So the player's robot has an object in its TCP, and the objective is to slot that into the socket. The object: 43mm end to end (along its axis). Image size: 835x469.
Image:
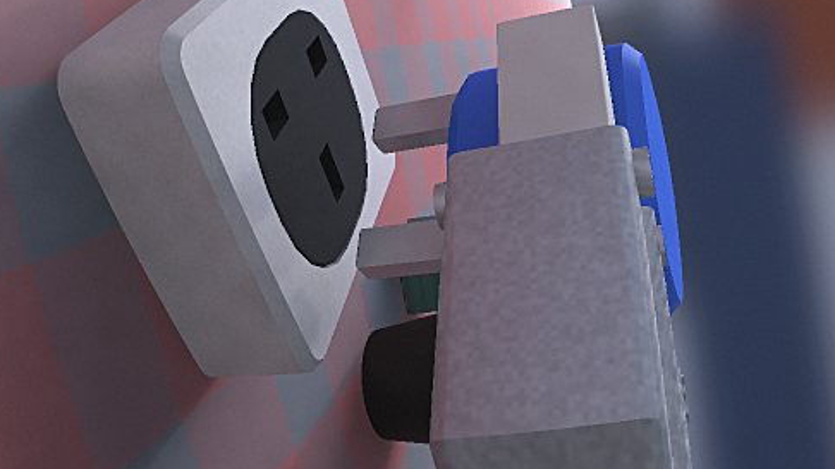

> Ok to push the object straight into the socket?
No. Tilt the object's back end 4.5° further from the camera, pivoting on its tip. Twist it 26.0° clockwise, as seen from its back end. Move the object 15.7 mm toward the top of the picture and 1.4 mm nearer to the camera. Then push it straight in.
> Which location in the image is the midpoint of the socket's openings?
[317, 134]
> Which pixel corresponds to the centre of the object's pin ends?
[395, 219]
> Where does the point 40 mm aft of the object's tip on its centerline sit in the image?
[643, 183]
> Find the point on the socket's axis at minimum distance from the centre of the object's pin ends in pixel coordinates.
[375, 123]
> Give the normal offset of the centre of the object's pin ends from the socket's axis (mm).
15.8 mm
